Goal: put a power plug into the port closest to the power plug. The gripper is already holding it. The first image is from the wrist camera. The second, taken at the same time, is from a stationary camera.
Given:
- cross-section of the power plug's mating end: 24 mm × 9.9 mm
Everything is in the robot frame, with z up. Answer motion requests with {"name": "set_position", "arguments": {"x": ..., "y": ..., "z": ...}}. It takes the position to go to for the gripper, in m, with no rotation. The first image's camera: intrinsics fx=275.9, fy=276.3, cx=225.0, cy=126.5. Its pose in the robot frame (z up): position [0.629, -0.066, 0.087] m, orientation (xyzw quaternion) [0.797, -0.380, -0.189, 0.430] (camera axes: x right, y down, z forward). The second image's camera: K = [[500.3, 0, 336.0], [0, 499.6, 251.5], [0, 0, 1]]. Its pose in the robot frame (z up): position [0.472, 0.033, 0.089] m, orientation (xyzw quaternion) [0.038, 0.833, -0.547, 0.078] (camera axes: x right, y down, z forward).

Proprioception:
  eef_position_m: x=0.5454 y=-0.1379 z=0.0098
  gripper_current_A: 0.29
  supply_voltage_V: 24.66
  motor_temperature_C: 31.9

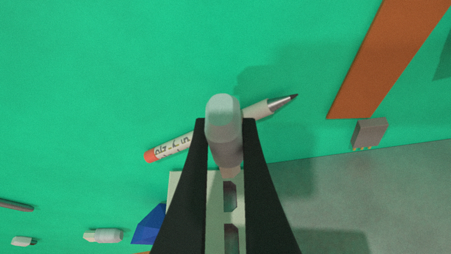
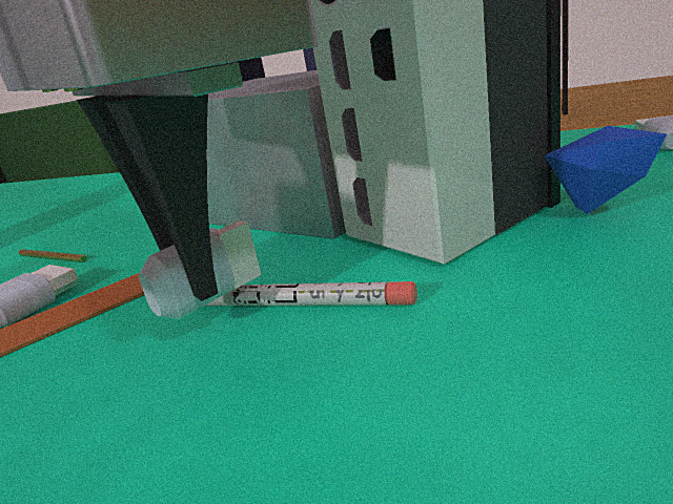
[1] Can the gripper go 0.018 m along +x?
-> {"name": "set_position", "arguments": {"x": 0.5634, "y": -0.1379, "z": 0.0098}}

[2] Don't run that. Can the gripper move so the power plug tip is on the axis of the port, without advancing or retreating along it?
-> {"name": "set_position", "arguments": {"x": 0.5454, "y": -0.1379, "z": 0.0084}}

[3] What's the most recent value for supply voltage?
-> 24.66 V
